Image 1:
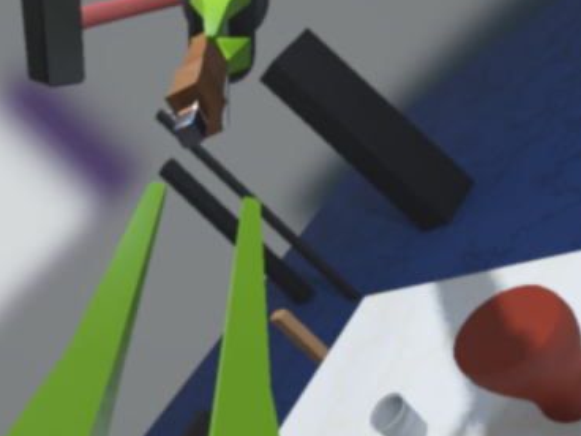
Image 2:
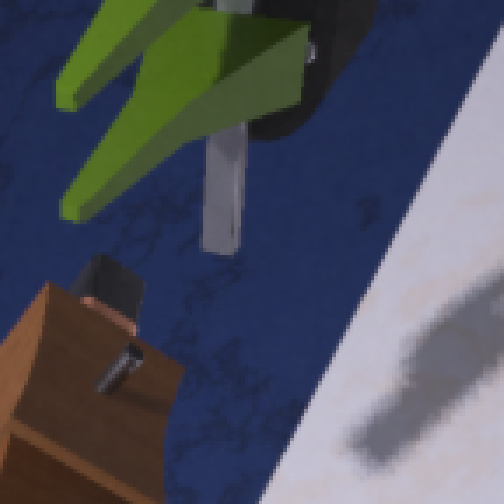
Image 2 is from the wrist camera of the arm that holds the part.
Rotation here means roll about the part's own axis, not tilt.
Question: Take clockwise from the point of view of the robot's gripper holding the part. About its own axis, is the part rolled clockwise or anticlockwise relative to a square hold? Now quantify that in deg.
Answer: clockwise, 27°
